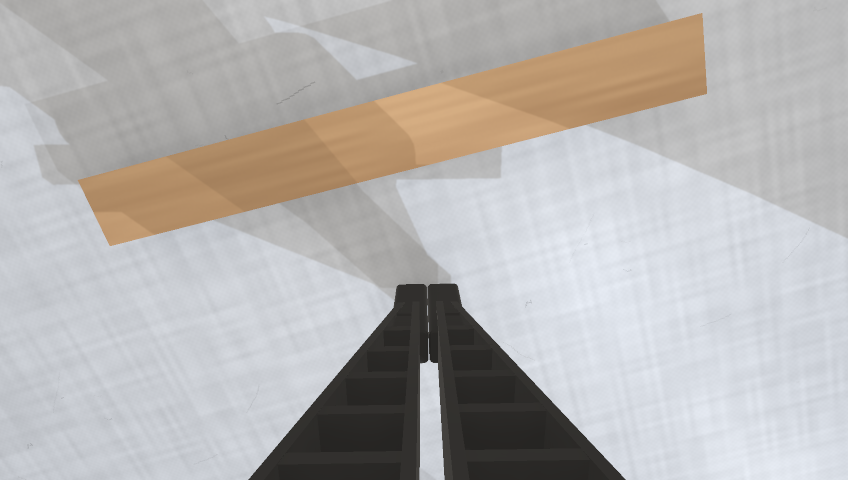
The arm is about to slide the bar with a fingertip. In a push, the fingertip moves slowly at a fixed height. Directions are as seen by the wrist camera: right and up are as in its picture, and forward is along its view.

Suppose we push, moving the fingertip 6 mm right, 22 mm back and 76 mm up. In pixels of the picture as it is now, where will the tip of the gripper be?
(448, 40)

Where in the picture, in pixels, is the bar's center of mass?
(386, 136)

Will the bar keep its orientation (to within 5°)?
No.

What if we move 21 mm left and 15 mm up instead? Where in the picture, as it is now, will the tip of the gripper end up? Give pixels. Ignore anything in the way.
(366, 253)

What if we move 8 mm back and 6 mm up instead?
(428, 282)
